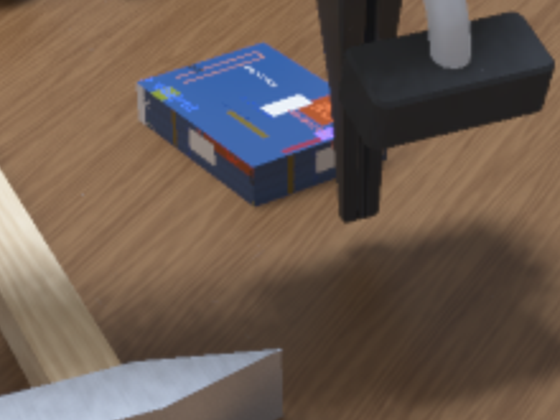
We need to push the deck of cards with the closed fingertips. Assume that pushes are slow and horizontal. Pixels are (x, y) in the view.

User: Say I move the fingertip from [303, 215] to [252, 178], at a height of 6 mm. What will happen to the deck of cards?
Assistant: It slides, and turns clockwise by about 10° (seen from above).
